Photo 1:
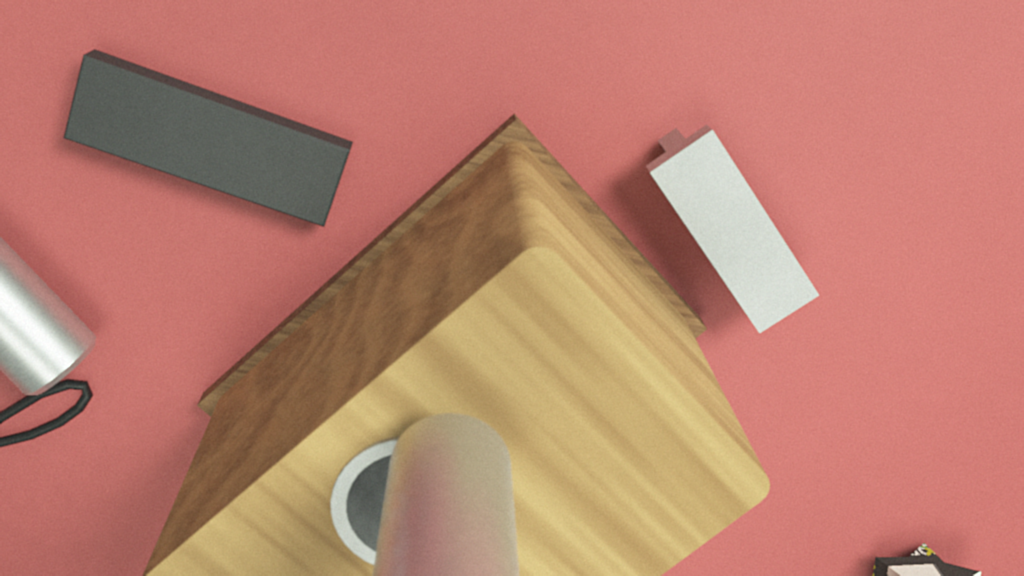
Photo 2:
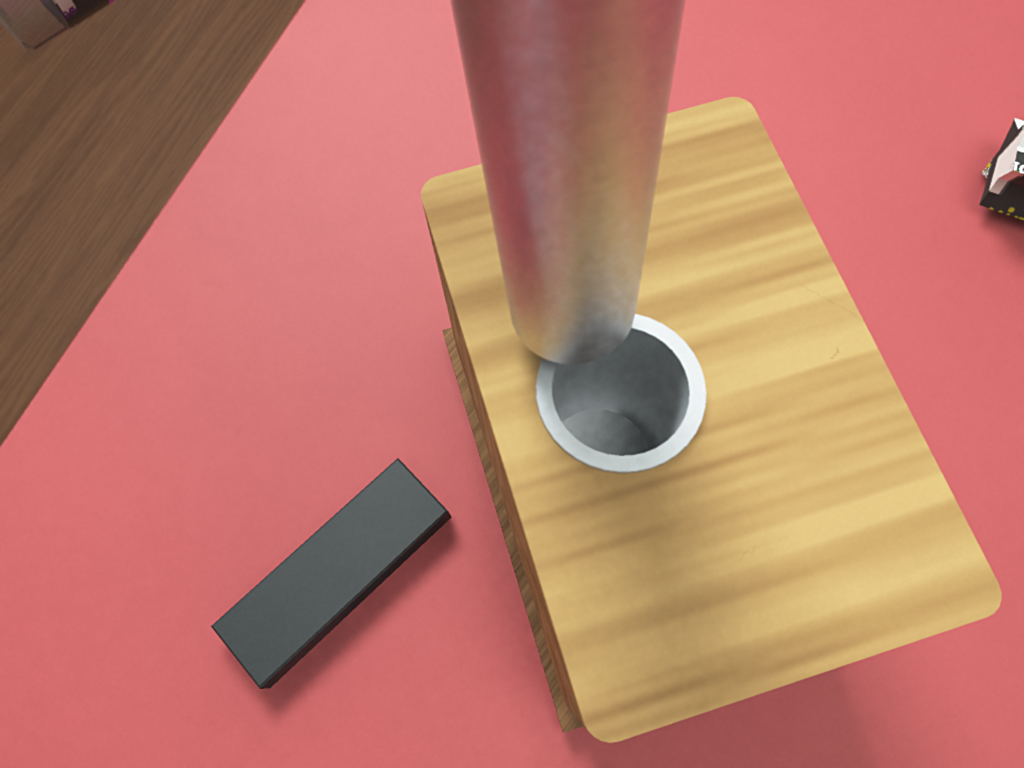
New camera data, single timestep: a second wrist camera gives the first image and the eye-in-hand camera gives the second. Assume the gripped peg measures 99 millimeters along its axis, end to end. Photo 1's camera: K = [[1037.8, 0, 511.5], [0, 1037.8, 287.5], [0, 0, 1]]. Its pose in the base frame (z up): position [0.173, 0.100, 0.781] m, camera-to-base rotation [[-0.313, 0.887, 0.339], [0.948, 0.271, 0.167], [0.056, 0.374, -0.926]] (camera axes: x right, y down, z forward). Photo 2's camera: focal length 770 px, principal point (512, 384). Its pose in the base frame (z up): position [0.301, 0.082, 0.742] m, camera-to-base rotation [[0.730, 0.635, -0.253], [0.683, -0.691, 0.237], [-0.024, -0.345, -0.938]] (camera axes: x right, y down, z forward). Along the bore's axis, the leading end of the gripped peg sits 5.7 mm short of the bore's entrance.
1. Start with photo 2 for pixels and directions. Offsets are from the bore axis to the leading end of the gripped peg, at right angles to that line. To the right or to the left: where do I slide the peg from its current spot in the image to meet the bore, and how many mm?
To the right, 11 mm
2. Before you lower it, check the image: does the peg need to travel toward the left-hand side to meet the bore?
No
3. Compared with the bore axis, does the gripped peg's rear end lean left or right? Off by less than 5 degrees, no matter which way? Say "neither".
neither
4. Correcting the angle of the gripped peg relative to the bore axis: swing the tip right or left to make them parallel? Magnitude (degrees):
Left, 3 degrees
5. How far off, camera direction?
10 mm too far from the camera.
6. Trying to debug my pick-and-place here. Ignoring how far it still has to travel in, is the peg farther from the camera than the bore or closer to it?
Farther
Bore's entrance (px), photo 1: (410, 507)
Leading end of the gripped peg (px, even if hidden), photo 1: (450, 463)
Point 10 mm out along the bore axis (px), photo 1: (408, 539)
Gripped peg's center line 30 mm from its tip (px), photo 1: (446, 559)
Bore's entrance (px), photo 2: (620, 389)
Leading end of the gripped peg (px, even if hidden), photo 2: (572, 310)
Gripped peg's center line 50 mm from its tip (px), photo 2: (569, 115)
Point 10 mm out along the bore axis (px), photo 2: (627, 368)
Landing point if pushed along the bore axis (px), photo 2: (570, 324)
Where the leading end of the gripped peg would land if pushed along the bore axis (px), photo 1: (450, 447)
